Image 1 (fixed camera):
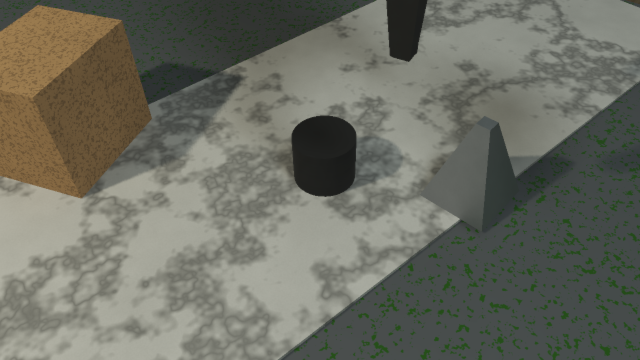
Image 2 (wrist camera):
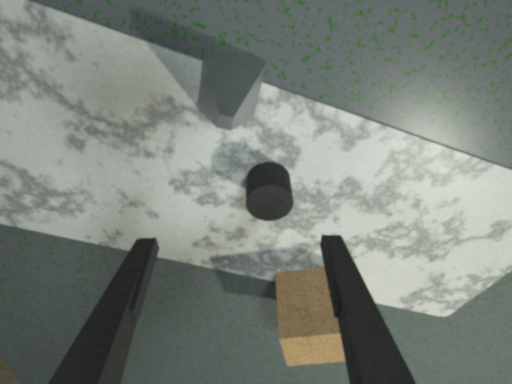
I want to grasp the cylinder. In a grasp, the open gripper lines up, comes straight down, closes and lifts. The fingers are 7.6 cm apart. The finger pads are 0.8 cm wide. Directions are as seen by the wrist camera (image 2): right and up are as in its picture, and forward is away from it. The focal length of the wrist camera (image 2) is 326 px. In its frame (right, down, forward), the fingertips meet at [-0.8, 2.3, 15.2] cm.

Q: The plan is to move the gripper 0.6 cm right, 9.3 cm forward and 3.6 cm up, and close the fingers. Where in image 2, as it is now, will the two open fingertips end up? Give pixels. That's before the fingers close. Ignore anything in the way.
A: [202, 175] and [303, 173]

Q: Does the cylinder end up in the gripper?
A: No

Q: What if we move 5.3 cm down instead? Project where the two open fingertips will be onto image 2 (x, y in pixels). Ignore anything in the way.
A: [158, 355] and [320, 353]

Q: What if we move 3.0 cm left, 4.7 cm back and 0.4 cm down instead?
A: [22, 276] and [256, 272]
